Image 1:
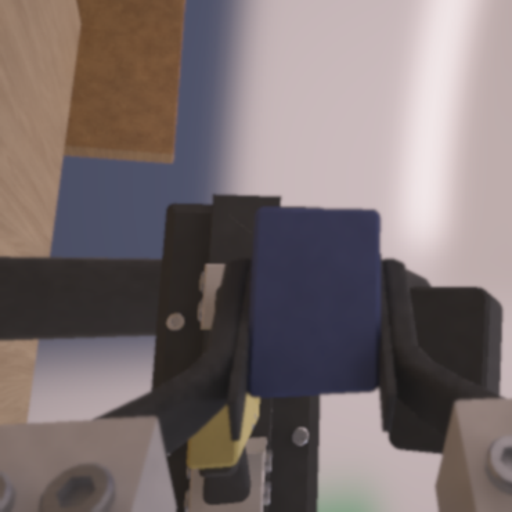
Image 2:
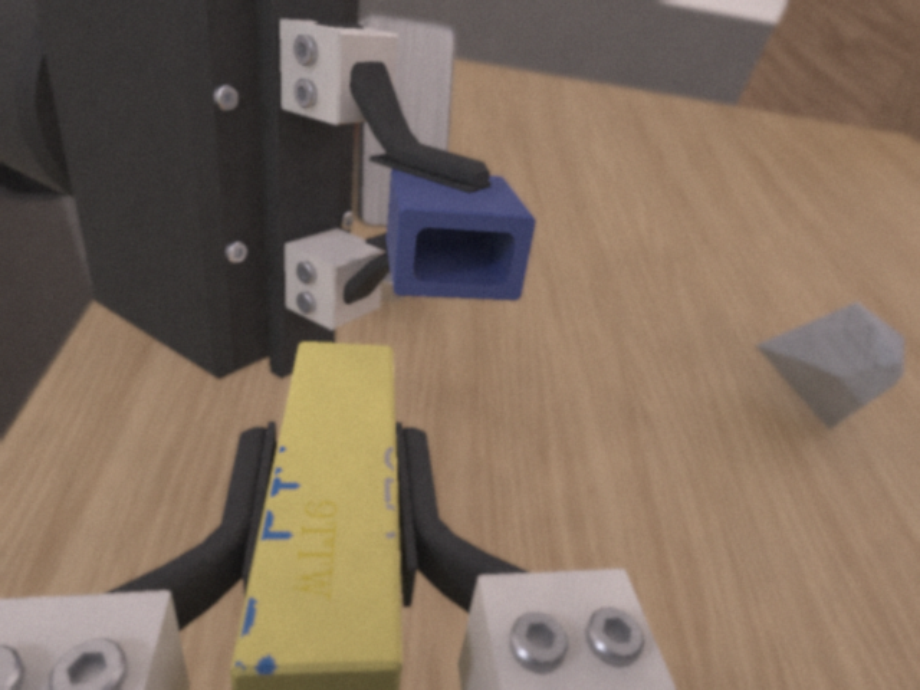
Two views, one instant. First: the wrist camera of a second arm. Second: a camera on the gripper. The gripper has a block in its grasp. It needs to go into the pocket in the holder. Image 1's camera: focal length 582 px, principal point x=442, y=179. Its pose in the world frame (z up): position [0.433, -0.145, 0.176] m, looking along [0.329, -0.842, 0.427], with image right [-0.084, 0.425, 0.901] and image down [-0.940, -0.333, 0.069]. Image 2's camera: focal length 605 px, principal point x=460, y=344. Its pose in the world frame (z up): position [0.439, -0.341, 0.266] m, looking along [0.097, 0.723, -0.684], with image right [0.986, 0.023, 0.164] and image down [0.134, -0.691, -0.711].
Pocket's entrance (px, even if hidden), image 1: x=316, y=300
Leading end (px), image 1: x=214, y=419
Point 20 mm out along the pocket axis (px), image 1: x=316, y=300
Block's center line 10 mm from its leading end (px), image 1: x=221, y=411
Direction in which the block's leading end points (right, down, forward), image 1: [0.23, -0.25, -0.94]
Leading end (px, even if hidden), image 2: x=346, y=362
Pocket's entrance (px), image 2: x=464, y=257
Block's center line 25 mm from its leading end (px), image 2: x=337, y=459
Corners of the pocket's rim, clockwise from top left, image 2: x=417, y=226, x=517, y=233, x=507, y=286, x=411, y=281
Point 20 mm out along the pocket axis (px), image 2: x=484, y=308
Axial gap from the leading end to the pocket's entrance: 9 mm
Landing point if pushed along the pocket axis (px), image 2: x=346, y=335
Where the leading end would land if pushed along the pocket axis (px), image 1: x=205, y=429

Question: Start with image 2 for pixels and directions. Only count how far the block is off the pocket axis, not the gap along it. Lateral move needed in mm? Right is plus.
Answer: 24 mm

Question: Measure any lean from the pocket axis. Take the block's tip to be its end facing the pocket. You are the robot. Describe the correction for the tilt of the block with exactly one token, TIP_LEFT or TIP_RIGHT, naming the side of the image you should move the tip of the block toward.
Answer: TIP_LEFT

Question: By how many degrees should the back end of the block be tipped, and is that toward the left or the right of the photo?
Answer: 3°, toward the right.

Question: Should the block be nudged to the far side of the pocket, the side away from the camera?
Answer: No

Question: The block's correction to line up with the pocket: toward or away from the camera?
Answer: Toward
